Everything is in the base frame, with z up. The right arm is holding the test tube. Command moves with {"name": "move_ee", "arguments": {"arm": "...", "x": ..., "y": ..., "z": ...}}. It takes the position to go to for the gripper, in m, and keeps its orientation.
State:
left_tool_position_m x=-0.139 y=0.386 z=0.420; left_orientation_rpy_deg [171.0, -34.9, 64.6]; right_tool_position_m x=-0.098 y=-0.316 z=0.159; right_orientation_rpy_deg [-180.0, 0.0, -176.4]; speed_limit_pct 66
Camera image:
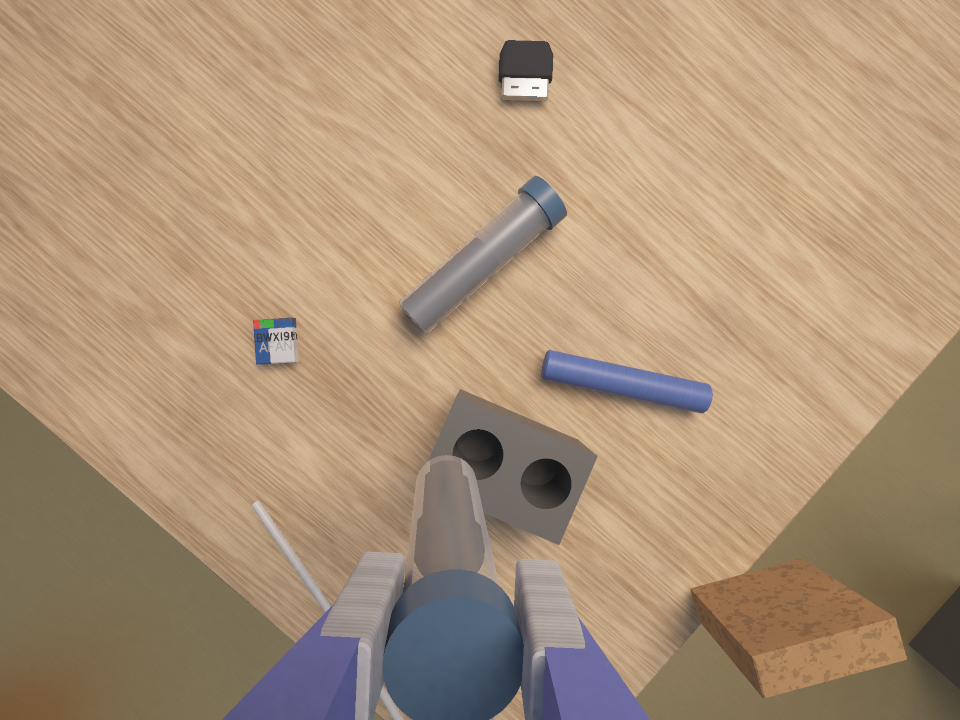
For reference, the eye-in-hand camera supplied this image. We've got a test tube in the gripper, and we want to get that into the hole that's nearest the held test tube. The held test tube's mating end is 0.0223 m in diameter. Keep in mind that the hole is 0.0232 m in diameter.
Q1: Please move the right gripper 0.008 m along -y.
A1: {"name": "move_ee", "arguments": {"arm": "right", "x": -0.098, "y": -0.324, "z": 0.159}}

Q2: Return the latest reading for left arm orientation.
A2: [171.0, -34.9, 64.6]
